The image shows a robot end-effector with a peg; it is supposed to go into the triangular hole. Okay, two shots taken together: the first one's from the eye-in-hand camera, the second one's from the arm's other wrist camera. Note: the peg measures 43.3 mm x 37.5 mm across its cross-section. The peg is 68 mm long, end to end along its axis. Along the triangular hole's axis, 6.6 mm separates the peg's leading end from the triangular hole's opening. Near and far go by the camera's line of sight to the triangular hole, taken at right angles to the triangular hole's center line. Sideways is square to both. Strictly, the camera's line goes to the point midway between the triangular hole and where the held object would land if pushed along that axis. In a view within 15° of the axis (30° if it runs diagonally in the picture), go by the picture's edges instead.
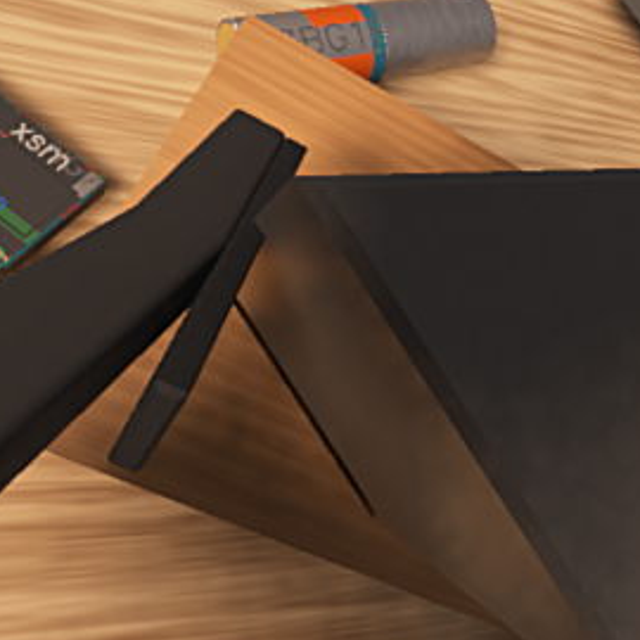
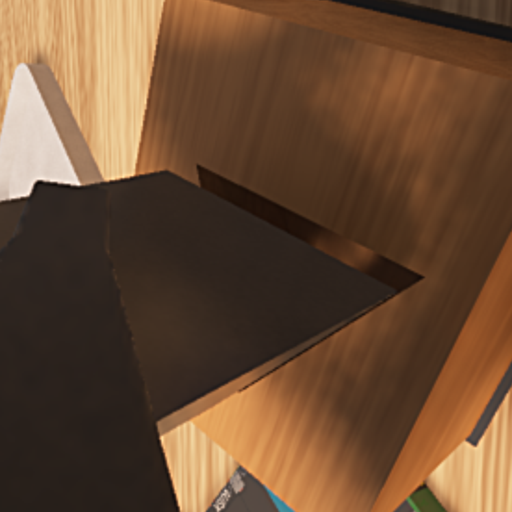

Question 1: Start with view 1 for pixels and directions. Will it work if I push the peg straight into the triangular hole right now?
Yes. It's lined up and straight, so guide it straight in.
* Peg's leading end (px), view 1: (374, 339)
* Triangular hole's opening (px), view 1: (363, 339)
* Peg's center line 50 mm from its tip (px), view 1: (515, 342)
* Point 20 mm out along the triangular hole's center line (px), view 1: (400, 340)
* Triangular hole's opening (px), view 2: (274, 279)
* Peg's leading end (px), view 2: (249, 289)
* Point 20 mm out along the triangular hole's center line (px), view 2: (194, 312)
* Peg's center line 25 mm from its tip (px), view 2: (137, 335)
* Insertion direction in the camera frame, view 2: [0.75, -0.21, 0.63]
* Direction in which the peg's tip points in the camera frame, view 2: [0.75, -0.21, 0.63]
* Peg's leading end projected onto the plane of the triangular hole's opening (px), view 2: (274, 279)
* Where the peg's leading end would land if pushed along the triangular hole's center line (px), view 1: (363, 339)
